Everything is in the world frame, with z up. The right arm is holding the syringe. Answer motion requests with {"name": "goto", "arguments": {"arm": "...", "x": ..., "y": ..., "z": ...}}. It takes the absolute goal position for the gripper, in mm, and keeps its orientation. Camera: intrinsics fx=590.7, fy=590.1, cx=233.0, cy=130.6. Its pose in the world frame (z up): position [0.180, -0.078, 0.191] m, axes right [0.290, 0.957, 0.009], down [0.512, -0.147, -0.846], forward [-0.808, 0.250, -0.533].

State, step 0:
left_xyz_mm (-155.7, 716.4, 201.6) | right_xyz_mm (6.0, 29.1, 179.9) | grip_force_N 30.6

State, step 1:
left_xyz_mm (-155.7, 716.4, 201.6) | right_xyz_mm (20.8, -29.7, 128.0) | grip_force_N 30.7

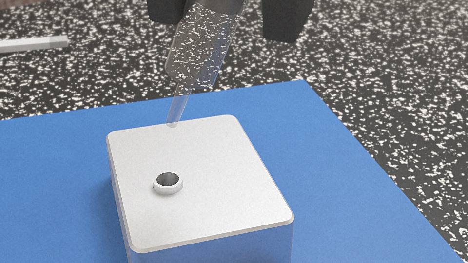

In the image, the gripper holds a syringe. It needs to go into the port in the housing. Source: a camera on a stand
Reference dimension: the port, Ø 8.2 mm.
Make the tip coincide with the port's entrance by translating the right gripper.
{"name": "goto", "arguments": {"arm": "right", "x": 17.9, "y": -31.6, "z": 103.3}}
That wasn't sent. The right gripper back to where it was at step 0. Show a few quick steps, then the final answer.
Now at (20.8, -29.7, 128.0)
Move by (-14.8, 58.8, 51.9)
x: 20.8 - 14.8 = 6.0
y: -29.7 + 58.8 = 29.1
z: 128.0 + 51.9 = 179.9
Final answer: {"name": "goto", "arguments": {"arm": "right", "x": 6.0, "y": 29.1, "z": 179.9}}
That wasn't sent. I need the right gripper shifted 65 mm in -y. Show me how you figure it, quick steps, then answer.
Now at (20.8, -29.7, 128.0)
Move by (0.0, -65.0, 0.0)
x: 20.8 + 0.0 = 20.8
y: -29.7 - 65.0 = -94.7
z: 128.0 + 0.0 = 128.0
Final answer: {"name": "goto", "arguments": {"arm": "right", "x": 20.8, "y": -94.7, "z": 128.0}}
